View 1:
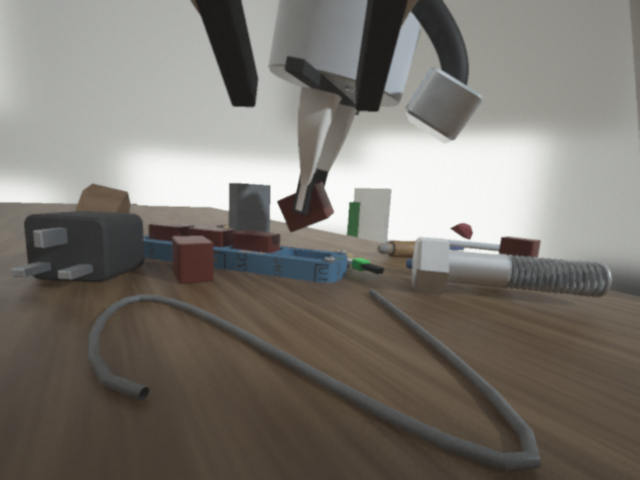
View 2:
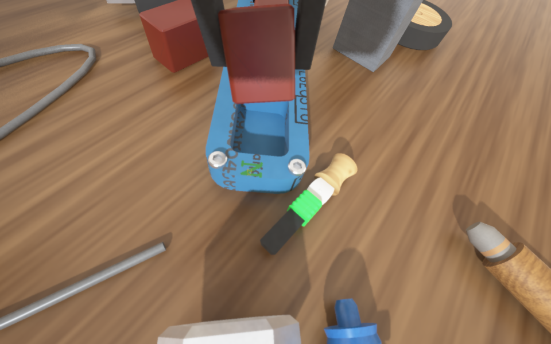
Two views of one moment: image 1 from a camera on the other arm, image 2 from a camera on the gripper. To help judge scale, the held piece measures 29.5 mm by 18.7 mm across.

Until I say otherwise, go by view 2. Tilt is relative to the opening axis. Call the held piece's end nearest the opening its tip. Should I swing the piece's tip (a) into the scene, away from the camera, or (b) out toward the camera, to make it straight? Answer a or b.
a
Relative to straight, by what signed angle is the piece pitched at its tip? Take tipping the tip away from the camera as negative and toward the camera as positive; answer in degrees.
+24°
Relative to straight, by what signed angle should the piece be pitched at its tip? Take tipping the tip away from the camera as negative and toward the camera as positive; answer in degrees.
-24°
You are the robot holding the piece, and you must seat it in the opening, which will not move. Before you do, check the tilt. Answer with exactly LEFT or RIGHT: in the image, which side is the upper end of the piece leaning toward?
LEFT
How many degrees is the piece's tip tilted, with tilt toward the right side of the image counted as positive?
12°
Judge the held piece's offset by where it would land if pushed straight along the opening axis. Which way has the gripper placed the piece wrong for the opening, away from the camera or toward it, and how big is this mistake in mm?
Toward the camera, 4 mm.
